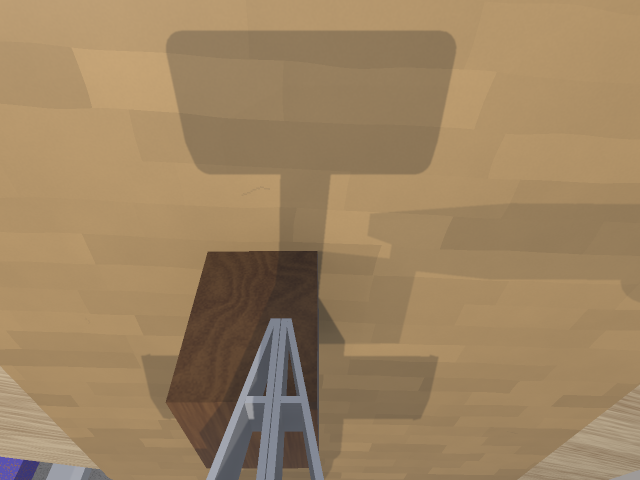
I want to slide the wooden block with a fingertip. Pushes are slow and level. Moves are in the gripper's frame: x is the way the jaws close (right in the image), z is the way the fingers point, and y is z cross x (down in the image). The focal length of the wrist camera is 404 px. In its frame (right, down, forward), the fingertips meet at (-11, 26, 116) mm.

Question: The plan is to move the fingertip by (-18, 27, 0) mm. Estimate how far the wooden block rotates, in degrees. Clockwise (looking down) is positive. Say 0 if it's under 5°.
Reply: -9

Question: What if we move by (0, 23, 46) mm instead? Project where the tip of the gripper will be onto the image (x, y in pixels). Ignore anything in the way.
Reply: (292, 265)

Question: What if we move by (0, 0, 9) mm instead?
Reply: (284, 304)
